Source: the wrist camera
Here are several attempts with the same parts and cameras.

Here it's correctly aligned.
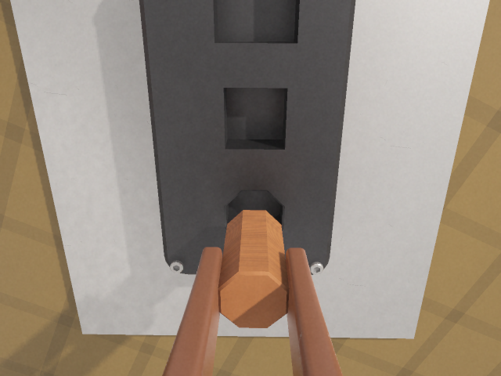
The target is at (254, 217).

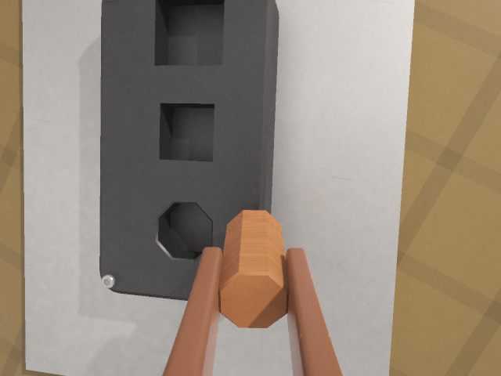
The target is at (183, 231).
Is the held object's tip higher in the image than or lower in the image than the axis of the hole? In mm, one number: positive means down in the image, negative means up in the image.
-1.6

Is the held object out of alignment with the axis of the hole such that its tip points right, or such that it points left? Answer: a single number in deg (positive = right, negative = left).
-9
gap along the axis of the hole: 6.3 mm

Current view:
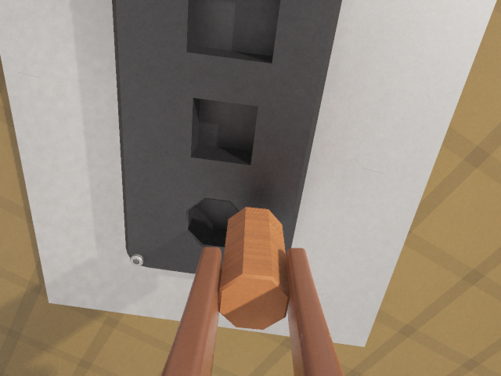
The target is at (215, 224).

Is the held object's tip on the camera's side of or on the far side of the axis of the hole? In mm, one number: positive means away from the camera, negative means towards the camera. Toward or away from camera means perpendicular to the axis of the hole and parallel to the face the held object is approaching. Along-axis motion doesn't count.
-8.3

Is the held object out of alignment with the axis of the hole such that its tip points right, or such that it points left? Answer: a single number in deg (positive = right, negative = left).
-3
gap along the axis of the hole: 10.5 mm

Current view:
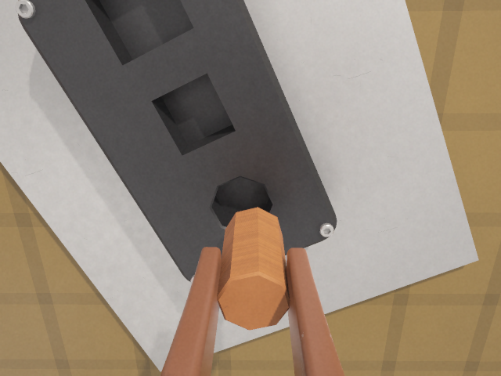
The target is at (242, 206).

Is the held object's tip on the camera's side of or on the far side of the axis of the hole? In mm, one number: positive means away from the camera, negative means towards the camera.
4.0

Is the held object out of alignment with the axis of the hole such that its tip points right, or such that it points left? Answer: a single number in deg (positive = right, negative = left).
0
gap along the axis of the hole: 11.7 mm

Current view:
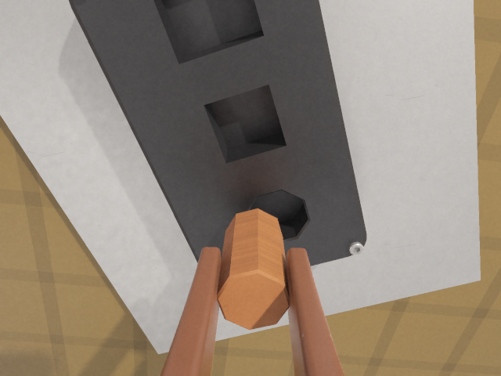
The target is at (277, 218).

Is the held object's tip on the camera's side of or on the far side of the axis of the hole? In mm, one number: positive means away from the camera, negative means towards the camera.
0.1

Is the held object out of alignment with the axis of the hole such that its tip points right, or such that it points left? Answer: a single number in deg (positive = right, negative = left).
1
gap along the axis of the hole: 7.8 mm

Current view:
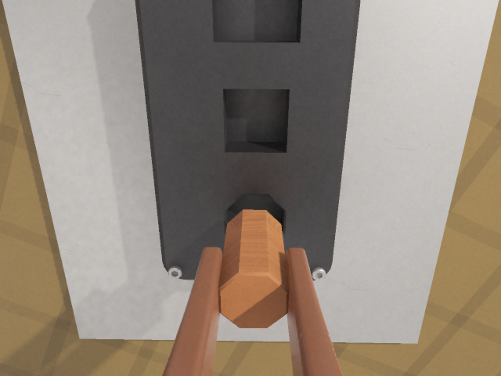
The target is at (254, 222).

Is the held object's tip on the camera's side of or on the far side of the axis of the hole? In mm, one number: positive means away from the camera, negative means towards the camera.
0.1

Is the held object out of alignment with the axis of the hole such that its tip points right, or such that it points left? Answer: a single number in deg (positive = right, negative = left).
0
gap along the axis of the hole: 7.4 mm

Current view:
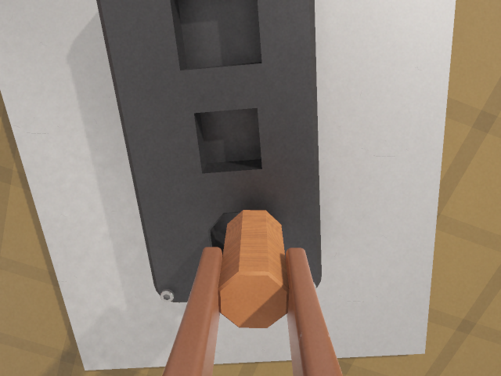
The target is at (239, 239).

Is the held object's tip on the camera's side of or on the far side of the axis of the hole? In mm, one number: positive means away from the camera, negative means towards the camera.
-6.8

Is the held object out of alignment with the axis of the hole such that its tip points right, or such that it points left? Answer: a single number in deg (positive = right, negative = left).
-1
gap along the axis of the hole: 7.0 mm
